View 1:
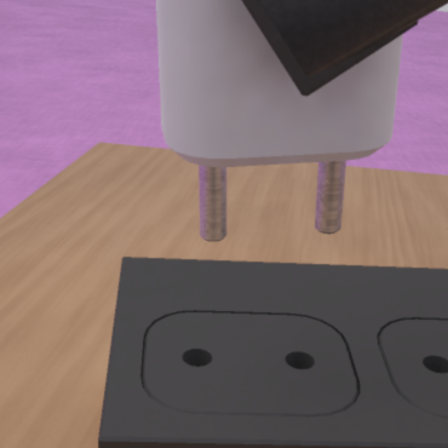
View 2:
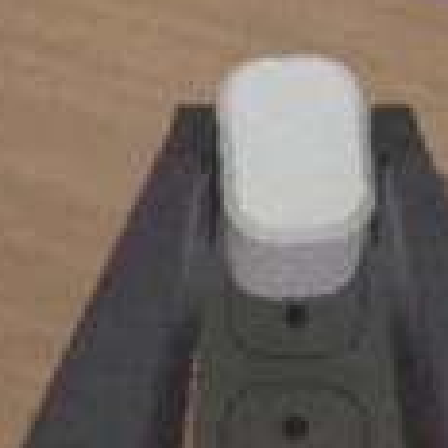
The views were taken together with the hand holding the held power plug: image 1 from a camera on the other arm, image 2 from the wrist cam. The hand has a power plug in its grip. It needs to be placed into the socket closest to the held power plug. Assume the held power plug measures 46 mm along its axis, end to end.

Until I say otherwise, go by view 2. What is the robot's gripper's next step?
Swing the power plug's back end 2° to the left and 4° nearer to the camera, pivoting on its tip. Twist it 6° clockwise, as seen from its back end. Move the power plug 2.2 mm to the right and 1.2 mm further from the camera. Then push it straight in.

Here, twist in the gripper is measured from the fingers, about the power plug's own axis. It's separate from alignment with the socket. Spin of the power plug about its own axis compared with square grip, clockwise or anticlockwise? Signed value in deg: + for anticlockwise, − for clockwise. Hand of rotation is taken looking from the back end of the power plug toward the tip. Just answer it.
+5
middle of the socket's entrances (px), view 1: [248, 358]
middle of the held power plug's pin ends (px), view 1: [271, 233]
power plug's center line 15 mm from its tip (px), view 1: [273, 145]
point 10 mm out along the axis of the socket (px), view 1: [253, 313]
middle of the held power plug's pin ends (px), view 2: [285, 245]
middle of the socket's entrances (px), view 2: [296, 275]
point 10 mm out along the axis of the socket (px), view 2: [296, 263]
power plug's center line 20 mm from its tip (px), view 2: [289, 206]
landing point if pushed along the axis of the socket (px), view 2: [286, 280]
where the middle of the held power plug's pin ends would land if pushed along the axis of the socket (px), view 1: [256, 366]
